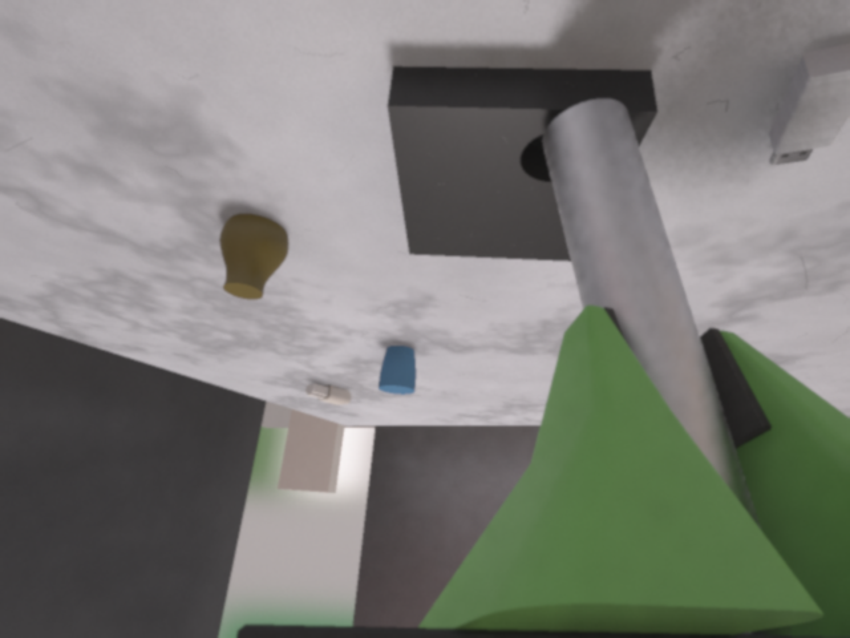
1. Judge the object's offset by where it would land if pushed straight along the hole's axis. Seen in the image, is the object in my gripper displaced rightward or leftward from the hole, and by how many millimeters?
Rightward, 5.8 mm
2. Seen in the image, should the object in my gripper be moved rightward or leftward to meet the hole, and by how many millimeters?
Leftward, 5.8 mm
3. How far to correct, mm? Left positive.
5.8 mm
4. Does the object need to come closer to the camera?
No.
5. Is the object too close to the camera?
Yes.
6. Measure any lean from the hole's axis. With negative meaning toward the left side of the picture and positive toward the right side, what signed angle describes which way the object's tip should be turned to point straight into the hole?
+9.3°
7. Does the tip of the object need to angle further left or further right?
Further right
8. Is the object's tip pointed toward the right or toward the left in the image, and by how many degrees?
Toward the left, 9.3°
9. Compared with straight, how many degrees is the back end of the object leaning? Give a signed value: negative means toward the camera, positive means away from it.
+6.8°
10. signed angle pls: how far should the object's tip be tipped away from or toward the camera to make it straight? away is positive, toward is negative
+6.8°
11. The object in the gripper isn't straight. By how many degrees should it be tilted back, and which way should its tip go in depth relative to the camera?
6.8°, tip away from the camera
